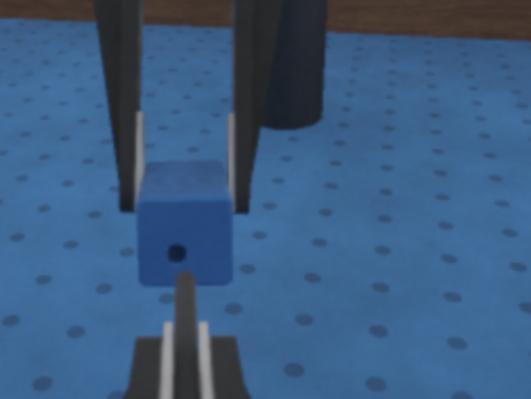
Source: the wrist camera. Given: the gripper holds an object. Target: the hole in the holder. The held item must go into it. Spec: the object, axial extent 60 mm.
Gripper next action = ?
Move the object 2.2 mm left and 2.1 mm farther from the camera. Then guide it straight in.
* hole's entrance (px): (176, 254)
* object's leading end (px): (185, 280)
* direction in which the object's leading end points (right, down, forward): [-0.01, -0.18, 0.98]
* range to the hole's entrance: 18.8 cm
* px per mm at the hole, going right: 3.7
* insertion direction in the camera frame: [-0.01, -0.18, 0.98]
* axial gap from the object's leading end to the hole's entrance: 22.8 mm
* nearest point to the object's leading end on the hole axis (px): (175, 289)
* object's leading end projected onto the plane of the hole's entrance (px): (184, 247)
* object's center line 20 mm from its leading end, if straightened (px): (185, 318)
